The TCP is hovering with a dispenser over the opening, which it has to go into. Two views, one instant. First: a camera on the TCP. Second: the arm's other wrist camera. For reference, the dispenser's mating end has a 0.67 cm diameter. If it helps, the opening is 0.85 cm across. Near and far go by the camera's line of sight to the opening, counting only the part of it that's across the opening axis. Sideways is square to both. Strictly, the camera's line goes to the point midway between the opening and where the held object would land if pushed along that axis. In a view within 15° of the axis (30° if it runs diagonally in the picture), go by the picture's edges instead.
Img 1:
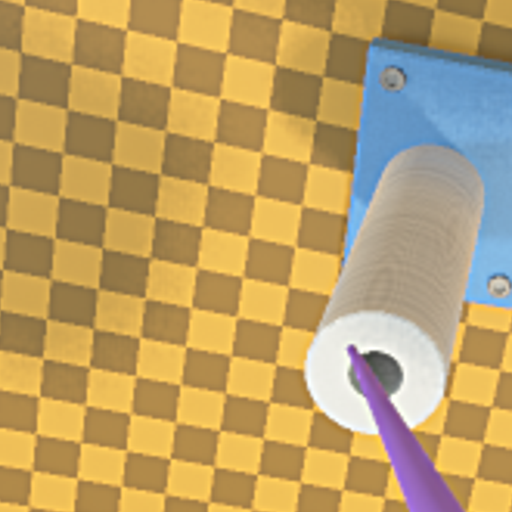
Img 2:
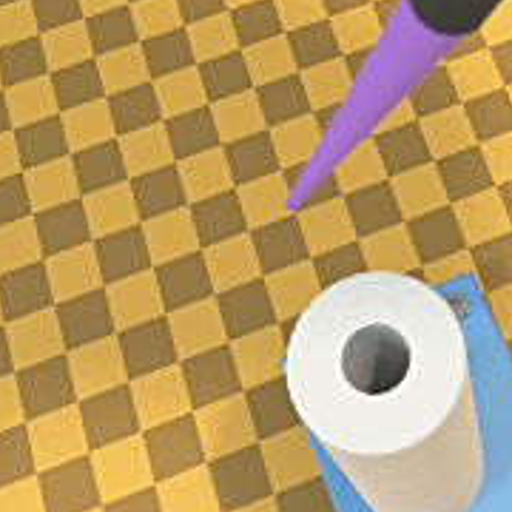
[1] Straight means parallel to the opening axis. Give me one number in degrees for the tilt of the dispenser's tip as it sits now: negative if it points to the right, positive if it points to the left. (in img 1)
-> +25°
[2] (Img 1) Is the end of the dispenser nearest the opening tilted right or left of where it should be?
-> left
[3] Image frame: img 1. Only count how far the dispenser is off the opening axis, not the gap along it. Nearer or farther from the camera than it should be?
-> nearer
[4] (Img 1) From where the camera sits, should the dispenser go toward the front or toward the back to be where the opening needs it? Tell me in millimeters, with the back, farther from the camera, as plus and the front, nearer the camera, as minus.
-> +13.9 mm
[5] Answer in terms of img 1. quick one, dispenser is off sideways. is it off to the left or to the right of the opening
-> to the left
